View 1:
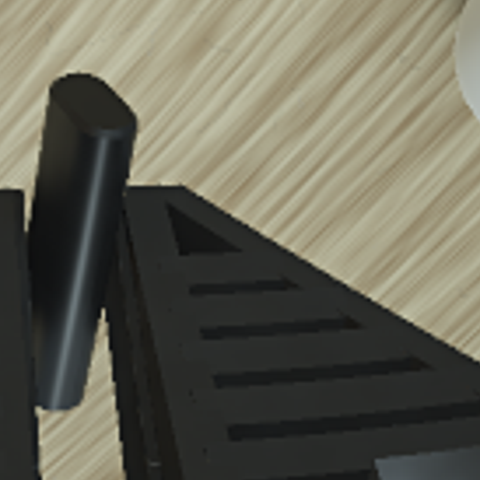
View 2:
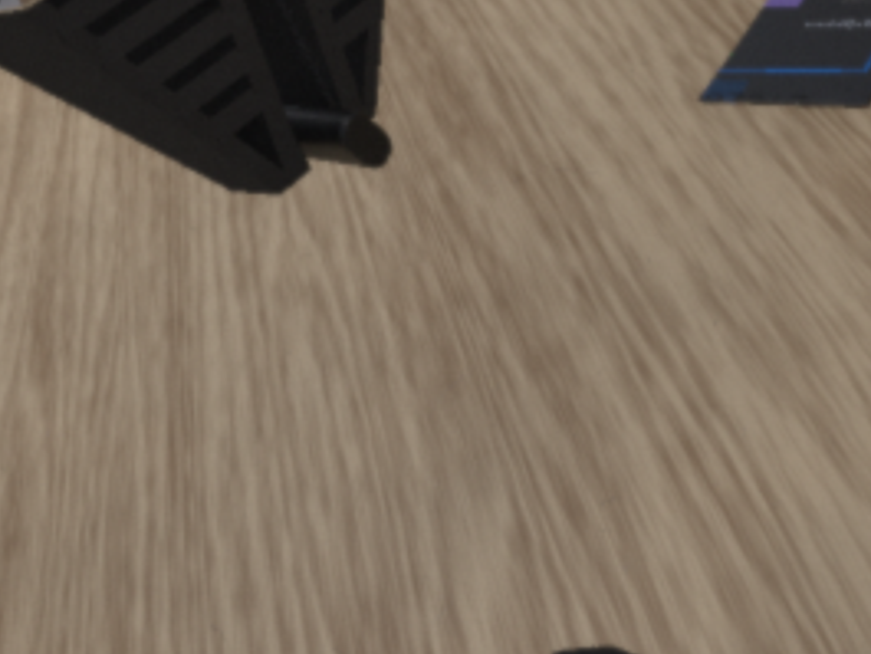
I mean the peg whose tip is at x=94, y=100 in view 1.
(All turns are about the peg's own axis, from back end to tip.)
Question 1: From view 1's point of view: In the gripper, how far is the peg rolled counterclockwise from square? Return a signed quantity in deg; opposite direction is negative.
25
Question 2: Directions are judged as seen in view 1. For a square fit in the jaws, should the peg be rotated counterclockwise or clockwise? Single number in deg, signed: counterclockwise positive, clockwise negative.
-25
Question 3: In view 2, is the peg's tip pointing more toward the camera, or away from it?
toward
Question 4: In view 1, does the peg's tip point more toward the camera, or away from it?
toward
